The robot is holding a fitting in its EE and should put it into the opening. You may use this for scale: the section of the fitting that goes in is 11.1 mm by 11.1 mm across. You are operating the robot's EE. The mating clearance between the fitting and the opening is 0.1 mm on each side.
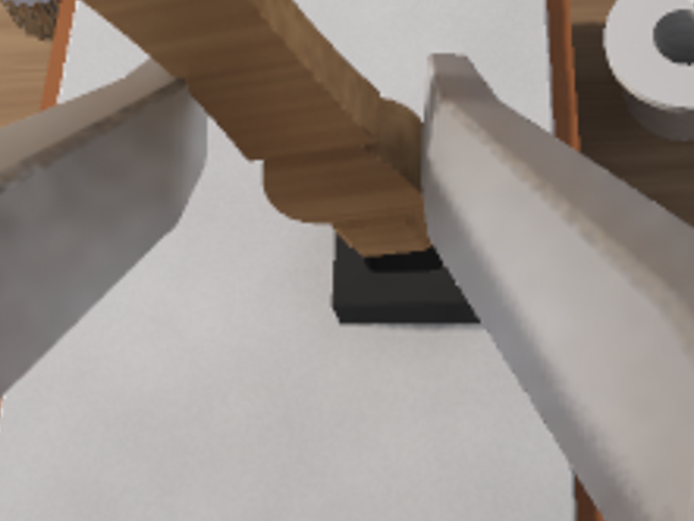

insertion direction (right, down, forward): [0.15, 0.55, 0.82]
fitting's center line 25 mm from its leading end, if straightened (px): [371, 135]
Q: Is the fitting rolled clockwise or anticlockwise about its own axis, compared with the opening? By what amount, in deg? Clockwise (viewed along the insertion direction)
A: 0 degrees
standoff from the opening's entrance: 12 mm
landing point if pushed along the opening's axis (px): [406, 249]
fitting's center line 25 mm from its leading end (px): [327, 141]
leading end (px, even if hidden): [396, 216]
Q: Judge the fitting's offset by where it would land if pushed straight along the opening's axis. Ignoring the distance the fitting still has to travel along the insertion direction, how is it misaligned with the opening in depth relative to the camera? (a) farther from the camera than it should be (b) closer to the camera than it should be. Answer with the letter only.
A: b
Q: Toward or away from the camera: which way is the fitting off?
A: Toward the camera
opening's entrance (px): [406, 232]
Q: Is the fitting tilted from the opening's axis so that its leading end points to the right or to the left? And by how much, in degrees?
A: right, 13 degrees
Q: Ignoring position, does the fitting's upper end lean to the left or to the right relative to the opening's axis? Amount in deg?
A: left, 13 degrees
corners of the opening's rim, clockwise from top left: [369, 198], [445, 195], [445, 269], [367, 270]
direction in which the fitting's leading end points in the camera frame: [0.37, 0.51, 0.77]
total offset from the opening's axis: 3 mm
